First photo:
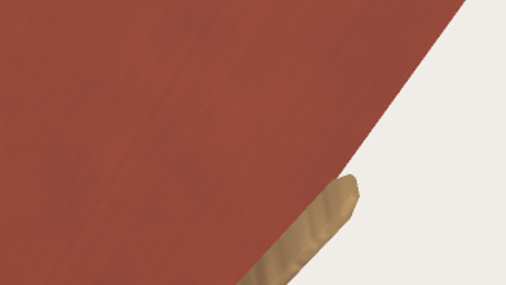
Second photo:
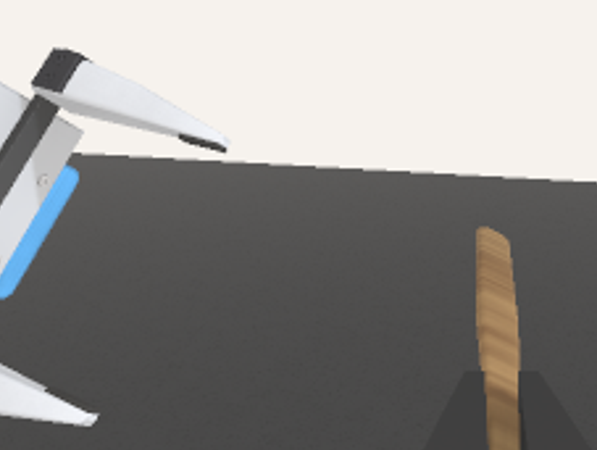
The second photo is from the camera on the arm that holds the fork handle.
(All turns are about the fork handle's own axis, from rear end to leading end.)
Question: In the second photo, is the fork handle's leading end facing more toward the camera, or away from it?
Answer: away
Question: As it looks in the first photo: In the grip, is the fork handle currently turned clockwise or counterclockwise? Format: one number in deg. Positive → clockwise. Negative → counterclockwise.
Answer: -25
